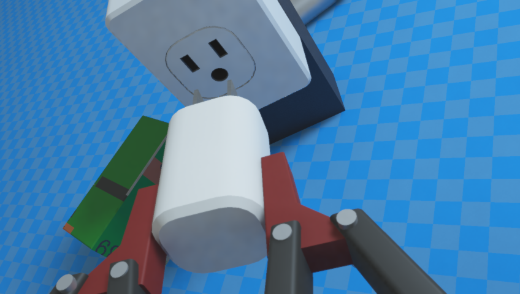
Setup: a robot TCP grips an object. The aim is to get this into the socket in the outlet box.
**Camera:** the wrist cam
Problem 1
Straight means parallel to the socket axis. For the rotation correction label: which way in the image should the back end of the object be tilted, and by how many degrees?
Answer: Right, 4.2°
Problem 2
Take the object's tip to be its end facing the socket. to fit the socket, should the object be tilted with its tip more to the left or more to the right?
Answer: left
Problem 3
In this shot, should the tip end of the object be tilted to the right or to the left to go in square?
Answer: It should be tilted to the left.
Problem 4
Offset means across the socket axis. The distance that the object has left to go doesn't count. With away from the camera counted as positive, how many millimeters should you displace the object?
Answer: -4 mm
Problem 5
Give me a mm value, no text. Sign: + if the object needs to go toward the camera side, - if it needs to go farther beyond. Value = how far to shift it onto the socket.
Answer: 4
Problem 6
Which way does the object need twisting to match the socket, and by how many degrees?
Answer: Counterclockwise, 12.1°
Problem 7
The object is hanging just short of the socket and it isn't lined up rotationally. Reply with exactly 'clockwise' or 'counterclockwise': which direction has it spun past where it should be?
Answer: clockwise
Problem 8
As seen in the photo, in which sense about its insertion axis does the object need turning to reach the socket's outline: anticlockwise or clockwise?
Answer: anticlockwise
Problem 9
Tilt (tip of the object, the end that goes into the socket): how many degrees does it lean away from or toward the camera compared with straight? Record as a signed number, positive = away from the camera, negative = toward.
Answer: 8.0°
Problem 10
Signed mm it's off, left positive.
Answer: -2 mm
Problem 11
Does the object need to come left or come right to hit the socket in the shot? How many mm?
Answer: Left, 2 mm
